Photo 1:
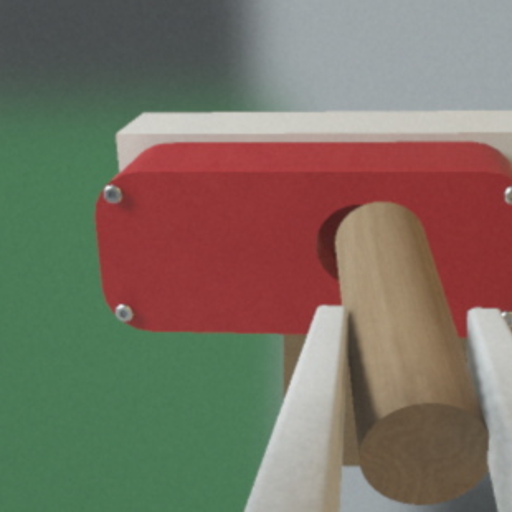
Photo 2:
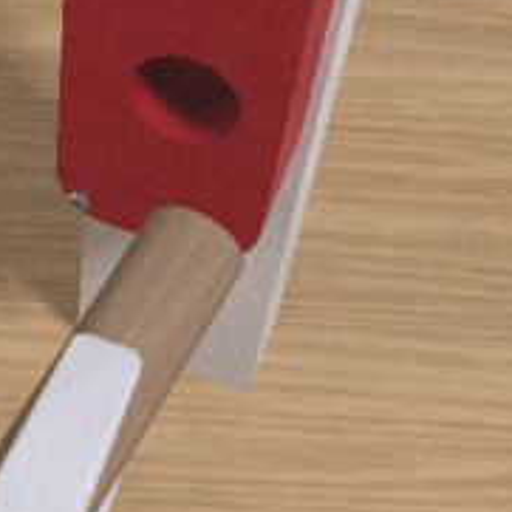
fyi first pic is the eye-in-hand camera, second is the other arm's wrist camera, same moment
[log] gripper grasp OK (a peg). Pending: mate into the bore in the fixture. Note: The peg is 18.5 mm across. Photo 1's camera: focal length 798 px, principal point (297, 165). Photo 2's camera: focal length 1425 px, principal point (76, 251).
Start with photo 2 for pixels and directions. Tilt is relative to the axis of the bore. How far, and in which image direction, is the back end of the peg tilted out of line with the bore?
7° to the left

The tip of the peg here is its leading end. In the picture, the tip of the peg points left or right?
right

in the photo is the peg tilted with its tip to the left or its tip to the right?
right

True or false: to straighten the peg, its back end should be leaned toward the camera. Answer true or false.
true

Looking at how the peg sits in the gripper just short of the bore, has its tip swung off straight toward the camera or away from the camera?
Its tip has swung 7° toward the camera.

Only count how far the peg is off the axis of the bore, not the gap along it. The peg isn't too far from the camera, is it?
Yes, it is.

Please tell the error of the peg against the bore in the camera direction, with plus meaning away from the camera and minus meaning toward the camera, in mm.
+2.6 mm

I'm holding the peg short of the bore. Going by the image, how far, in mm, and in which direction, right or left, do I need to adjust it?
12.1 mm, left
